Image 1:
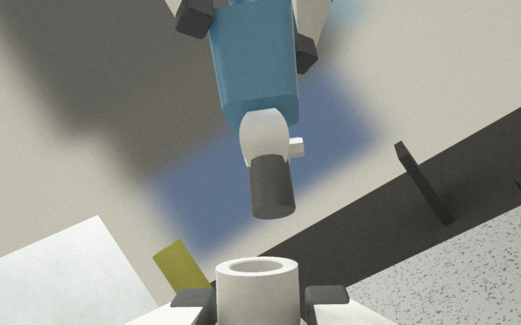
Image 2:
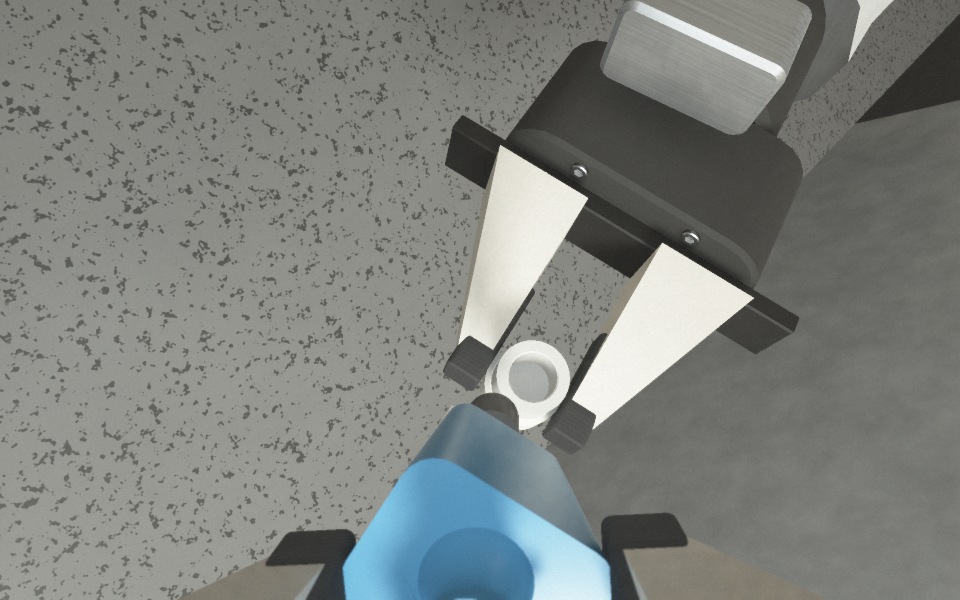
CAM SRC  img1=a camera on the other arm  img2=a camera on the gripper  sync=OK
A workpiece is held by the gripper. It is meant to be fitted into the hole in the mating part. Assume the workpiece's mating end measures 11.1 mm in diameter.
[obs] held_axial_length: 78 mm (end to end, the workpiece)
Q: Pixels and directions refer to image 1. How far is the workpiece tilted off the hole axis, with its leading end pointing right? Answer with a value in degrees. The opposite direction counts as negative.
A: 4
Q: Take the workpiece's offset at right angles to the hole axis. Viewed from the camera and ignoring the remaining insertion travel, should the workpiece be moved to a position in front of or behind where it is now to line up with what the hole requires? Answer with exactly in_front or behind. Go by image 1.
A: in_front
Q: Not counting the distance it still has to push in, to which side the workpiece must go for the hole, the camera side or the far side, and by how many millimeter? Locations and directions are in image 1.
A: To the camera side, 14.1 mm.
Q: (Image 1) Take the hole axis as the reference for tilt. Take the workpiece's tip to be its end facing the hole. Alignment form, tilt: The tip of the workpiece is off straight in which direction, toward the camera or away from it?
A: The tip is off straight by 23° toward the camera.
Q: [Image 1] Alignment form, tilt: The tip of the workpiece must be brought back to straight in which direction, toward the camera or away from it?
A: The tip must be brought back 23° away from the camera.
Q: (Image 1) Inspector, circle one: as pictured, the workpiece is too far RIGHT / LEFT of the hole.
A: Right
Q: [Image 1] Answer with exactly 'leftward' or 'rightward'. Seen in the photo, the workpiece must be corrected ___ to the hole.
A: leftward
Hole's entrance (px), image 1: (256, 265)
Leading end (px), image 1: (274, 212)
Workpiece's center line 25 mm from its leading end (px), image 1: (263, 128)
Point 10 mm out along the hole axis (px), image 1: (254, 217)
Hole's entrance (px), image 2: (533, 376)
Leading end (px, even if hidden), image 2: (492, 417)
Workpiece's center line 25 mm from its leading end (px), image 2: (488, 460)
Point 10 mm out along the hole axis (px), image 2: (541, 369)
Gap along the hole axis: 9.7 mm
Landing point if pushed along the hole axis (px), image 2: (487, 421)
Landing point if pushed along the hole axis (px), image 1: (275, 251)
